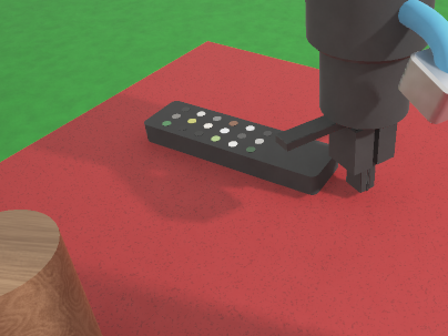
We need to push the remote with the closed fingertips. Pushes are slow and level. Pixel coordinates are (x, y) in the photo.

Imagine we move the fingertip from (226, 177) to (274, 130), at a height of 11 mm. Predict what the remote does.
It slides, and turns counterclockwise by about 35° (seen from above).
